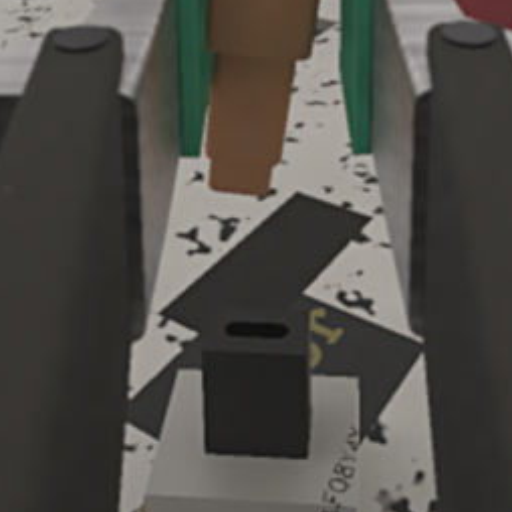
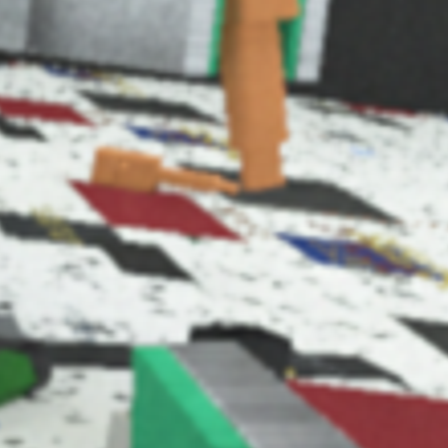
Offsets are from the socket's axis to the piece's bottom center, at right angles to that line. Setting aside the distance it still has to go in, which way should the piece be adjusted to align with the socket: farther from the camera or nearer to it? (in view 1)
Farther
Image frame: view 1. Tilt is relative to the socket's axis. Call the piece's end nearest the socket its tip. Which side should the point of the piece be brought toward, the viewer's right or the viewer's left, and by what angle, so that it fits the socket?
The viewer's right, 7°
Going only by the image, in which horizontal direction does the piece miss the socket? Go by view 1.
Leftward
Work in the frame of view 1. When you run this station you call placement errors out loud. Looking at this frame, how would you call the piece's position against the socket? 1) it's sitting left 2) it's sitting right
1
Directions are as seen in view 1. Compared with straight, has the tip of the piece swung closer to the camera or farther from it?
farther
